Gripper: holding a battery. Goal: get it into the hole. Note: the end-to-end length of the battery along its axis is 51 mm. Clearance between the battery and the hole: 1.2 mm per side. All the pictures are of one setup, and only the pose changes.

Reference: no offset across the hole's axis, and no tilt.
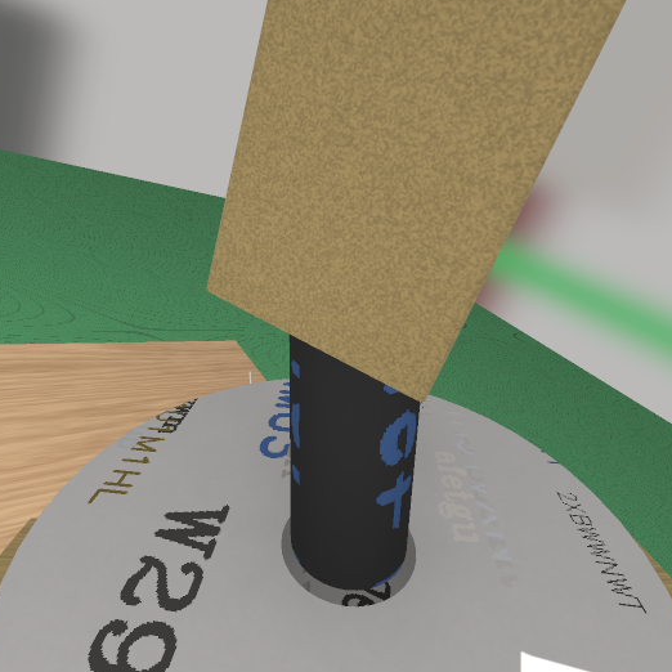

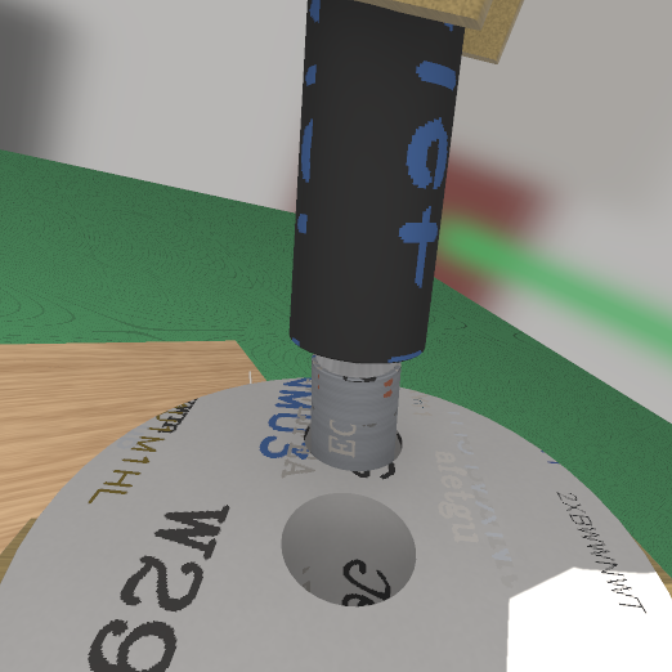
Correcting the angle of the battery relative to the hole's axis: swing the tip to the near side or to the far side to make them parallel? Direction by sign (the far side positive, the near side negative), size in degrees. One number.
+5.3
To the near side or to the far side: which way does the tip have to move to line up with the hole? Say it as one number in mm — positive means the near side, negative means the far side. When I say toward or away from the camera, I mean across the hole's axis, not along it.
-0.1
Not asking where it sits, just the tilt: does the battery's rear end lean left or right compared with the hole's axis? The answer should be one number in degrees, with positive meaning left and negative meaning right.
-2.6
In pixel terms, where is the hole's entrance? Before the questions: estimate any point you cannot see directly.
(347, 541)
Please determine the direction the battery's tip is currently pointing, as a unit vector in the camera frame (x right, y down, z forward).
[-0.06, 0.97, 0.21]
